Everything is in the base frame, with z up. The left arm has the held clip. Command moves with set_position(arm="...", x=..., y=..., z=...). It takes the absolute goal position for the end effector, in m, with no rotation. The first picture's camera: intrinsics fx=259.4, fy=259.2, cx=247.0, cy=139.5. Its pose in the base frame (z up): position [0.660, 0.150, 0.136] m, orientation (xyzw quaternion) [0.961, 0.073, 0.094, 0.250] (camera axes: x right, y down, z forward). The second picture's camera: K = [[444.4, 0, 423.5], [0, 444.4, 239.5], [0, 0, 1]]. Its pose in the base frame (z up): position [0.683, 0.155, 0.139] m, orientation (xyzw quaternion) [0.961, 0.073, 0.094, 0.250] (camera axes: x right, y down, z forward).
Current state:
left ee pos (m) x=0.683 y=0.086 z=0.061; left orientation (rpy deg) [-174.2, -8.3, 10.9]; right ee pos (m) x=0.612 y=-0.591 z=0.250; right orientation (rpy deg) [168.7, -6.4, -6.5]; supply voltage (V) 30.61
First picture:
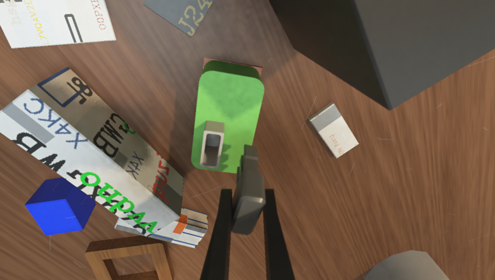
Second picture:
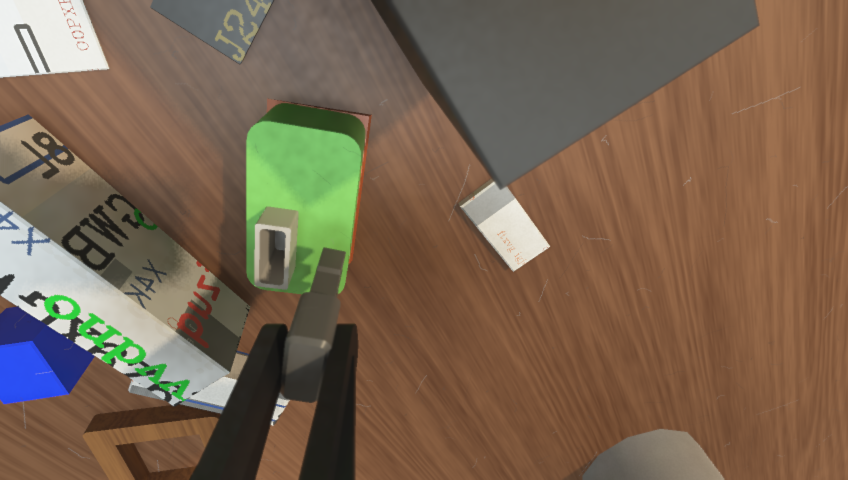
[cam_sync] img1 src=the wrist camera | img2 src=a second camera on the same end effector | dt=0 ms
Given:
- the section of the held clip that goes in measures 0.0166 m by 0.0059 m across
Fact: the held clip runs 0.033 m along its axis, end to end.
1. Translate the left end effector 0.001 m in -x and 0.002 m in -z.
set_position(arm="left", x=0.682, y=0.086, z=0.059)
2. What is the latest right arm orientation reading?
[168.7, -6.4, -6.5]
